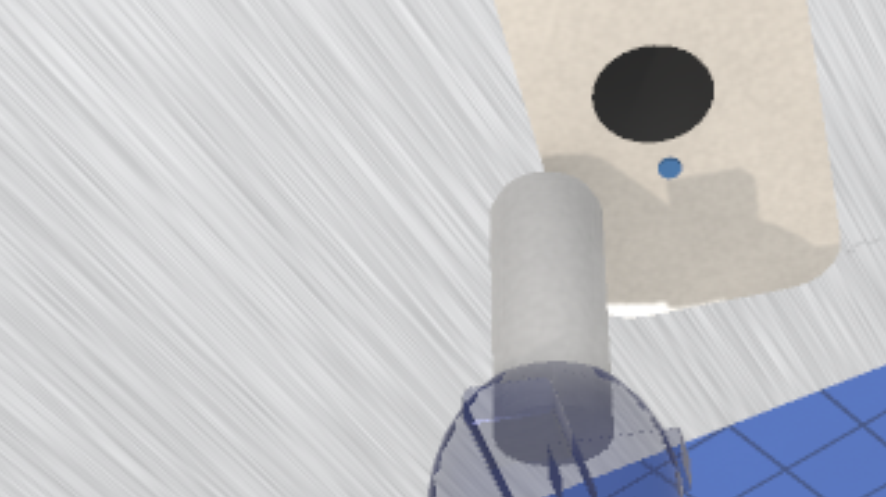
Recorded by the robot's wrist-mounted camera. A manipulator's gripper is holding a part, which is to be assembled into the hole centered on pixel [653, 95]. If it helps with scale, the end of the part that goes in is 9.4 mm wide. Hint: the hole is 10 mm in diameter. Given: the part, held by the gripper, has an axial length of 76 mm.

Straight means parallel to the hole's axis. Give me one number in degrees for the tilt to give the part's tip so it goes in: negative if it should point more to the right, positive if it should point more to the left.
+3°
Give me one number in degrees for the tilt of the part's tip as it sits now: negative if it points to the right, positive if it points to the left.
-3°
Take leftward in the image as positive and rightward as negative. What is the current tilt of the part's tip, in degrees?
-3°
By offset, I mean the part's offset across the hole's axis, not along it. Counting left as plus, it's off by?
10 mm
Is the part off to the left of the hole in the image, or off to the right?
It's off to the left.
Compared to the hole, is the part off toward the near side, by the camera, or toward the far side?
Toward the far side, 8 mm.
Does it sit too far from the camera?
Yes.
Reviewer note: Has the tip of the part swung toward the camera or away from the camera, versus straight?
The tip has swung 10° toward the camera.
